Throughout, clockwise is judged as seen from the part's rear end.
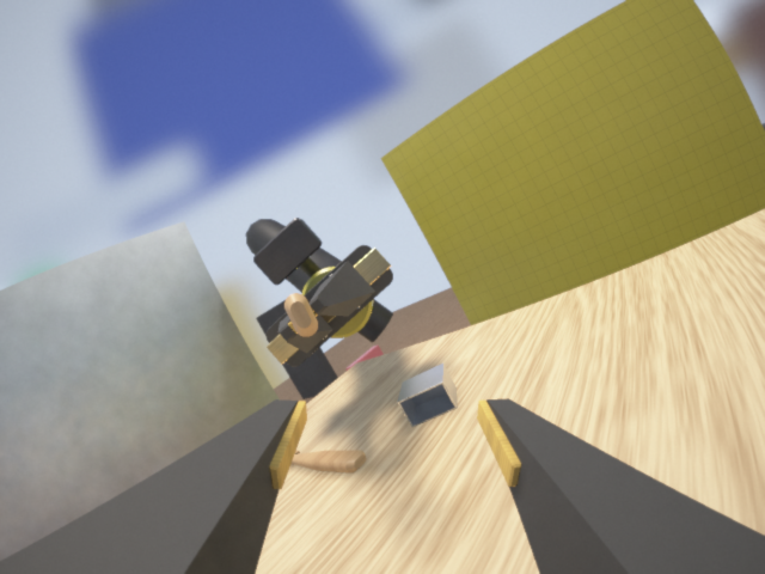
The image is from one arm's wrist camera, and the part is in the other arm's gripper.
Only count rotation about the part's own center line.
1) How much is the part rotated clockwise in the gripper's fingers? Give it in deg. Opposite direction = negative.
-16
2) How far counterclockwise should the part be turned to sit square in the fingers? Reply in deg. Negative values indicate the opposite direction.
-16
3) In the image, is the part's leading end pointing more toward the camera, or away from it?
Toward
